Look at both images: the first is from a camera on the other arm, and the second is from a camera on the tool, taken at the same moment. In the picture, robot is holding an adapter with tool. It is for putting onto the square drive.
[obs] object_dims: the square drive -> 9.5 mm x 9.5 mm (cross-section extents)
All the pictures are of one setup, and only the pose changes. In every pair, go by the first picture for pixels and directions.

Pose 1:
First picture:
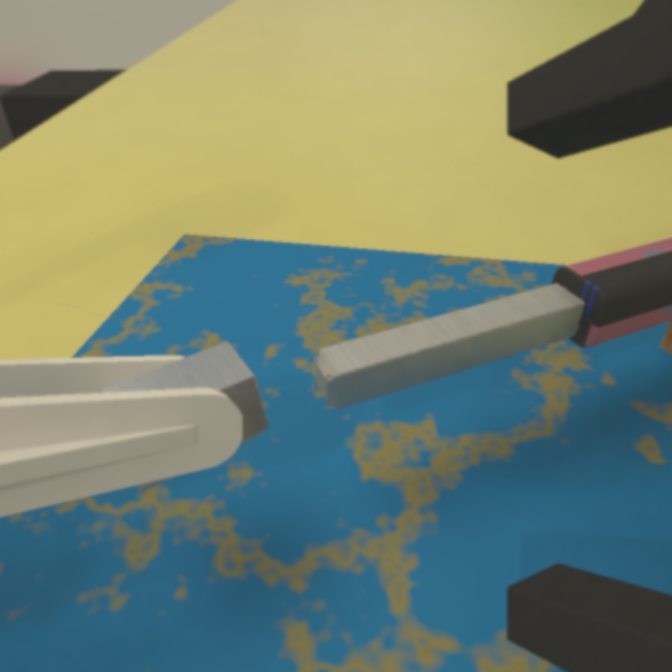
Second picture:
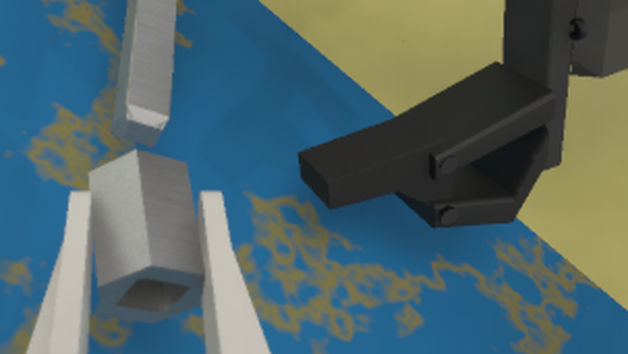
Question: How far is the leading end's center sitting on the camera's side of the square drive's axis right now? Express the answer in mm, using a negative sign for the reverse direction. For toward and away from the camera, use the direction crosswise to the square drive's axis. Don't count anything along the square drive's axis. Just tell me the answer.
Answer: +1.9

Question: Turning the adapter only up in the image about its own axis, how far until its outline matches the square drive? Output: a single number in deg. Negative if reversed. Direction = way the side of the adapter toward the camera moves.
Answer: +7

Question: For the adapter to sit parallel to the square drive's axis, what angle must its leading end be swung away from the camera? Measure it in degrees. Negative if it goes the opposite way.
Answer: -8
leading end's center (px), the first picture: (243, 390)

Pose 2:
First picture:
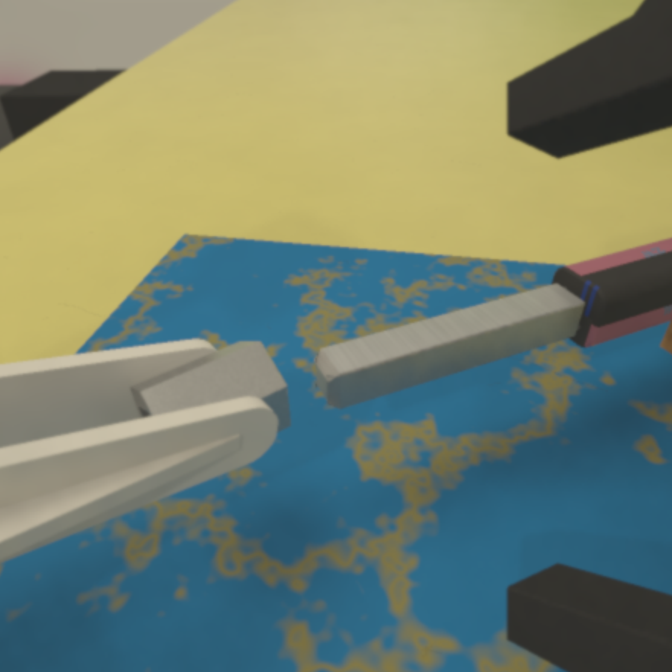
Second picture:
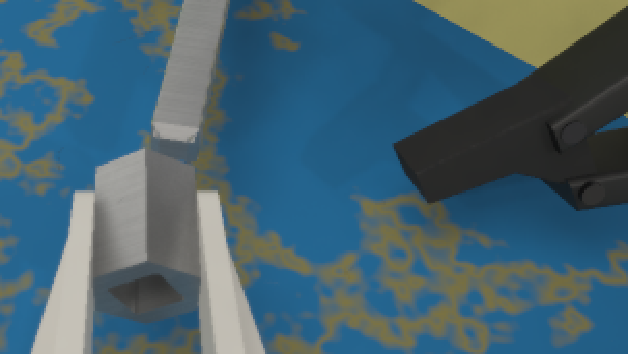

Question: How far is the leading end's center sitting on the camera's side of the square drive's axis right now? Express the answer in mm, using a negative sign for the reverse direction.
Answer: -2.0

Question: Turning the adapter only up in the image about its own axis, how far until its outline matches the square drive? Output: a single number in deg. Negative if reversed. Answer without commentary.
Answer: -31

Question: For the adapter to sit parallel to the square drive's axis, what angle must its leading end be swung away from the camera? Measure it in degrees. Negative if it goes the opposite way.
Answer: -8
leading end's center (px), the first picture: (266, 381)

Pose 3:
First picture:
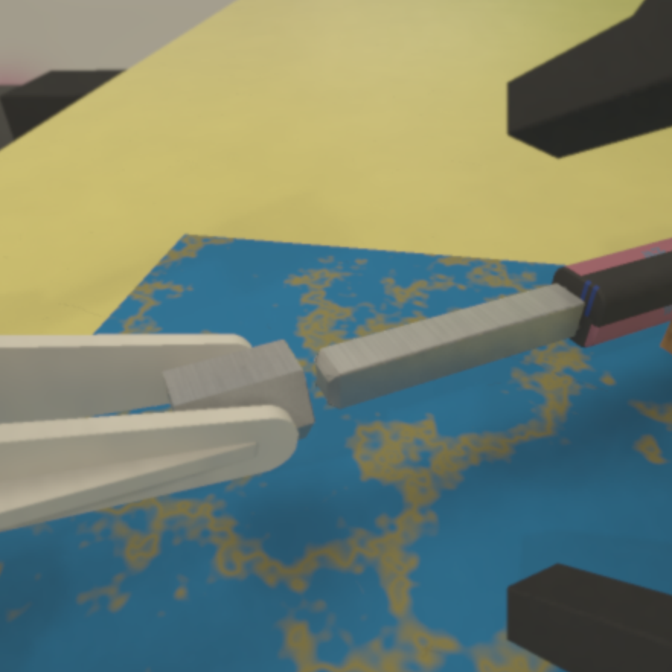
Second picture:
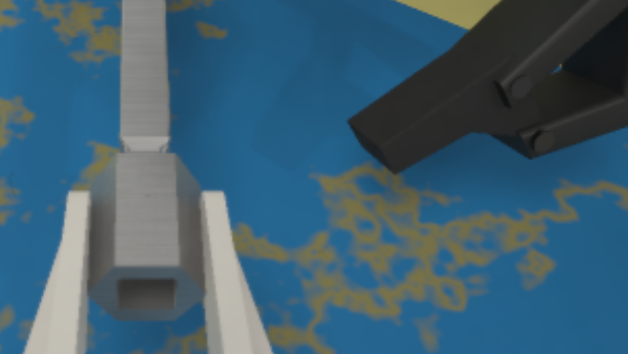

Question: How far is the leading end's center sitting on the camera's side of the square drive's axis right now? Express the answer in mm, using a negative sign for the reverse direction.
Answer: 0.0

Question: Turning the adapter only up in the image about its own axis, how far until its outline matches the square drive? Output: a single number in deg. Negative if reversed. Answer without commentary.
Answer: 0

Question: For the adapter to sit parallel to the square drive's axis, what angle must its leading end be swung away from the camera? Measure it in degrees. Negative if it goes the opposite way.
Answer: 0
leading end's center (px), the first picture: (296, 388)

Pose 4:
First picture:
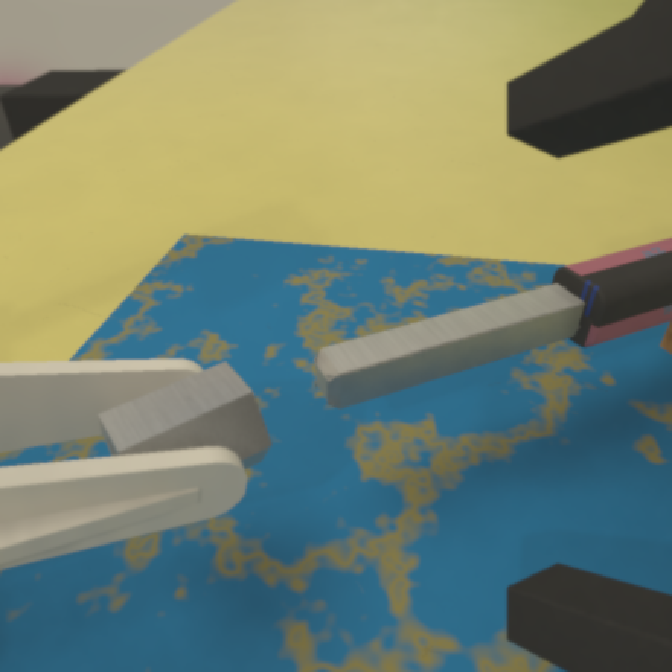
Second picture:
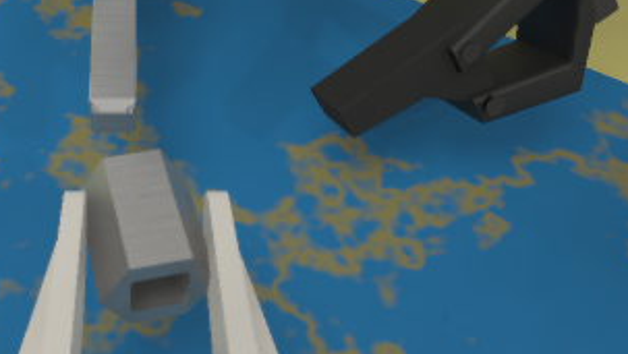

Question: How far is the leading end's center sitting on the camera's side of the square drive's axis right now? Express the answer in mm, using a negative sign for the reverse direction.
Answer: +3.5

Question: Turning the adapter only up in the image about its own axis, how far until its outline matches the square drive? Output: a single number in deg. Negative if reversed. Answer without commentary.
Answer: 0

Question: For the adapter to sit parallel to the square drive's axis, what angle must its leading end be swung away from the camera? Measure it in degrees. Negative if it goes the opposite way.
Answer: -8
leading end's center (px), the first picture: (245, 411)

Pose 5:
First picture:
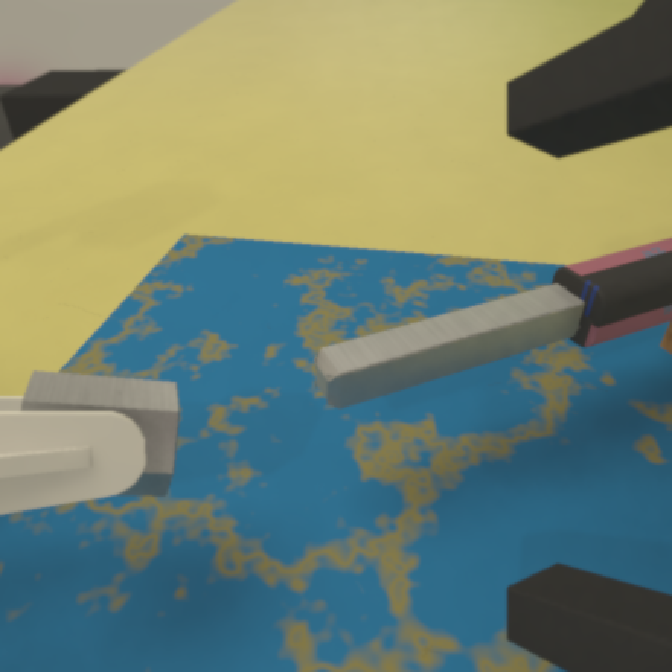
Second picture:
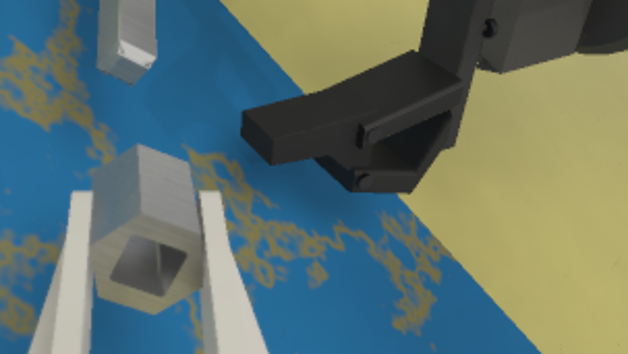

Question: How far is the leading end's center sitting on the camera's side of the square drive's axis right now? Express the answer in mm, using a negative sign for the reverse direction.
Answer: +3.1

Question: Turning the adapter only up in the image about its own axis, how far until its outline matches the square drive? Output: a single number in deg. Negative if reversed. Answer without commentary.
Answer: -9

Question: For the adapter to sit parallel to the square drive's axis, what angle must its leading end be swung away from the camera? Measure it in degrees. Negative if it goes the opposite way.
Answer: -5
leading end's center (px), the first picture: (172, 439)
